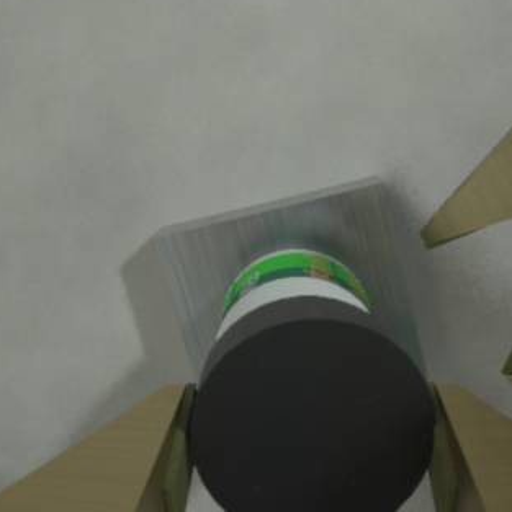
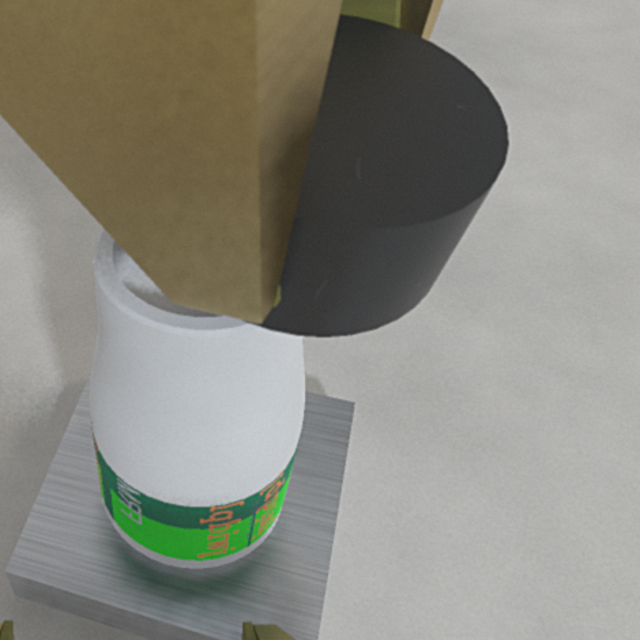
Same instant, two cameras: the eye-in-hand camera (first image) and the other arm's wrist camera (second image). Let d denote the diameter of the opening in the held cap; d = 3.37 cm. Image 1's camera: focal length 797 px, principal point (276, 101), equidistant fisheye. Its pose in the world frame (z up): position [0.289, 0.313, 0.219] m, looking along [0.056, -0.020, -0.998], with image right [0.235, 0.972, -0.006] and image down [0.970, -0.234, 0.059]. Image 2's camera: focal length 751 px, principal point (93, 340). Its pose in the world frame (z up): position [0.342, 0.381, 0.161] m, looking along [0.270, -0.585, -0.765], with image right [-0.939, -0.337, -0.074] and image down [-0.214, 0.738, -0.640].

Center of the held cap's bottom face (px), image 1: (306, 398)
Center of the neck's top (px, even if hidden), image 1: (302, 438)
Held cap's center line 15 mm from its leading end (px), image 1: (312, 428)
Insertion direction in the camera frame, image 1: [0.01, -0.06, 1.00]
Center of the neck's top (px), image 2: (202, 249)
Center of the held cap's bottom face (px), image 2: (297, 224)
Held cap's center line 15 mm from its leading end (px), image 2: (327, 133)
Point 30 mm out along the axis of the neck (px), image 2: (211, 64)
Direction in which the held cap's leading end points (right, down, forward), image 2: [-0.01, 0.57, 0.82]
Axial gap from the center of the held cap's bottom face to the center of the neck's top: 10.8 mm
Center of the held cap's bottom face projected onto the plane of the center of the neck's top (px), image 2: (287, 282)
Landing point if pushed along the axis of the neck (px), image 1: (304, 374)

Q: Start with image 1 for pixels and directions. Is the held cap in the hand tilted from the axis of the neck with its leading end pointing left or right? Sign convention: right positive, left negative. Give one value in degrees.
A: -2.4

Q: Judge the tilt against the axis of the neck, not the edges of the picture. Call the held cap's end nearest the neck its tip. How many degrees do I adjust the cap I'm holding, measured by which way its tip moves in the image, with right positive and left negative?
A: 2.4°

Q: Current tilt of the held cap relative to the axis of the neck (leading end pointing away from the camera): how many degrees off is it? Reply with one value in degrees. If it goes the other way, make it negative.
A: 6.7

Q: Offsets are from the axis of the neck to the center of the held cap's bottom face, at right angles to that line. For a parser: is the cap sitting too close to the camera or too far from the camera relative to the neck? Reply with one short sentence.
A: It is too close to the camera.

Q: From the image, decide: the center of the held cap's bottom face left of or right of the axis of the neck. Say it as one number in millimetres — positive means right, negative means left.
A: 1.1

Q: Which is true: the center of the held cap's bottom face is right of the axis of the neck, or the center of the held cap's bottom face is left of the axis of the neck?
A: Right

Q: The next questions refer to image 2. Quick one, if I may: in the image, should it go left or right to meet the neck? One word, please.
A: left

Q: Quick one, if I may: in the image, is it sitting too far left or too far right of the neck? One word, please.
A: right

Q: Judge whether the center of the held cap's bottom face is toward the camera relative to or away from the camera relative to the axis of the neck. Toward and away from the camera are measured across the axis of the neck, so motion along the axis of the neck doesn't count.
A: Toward
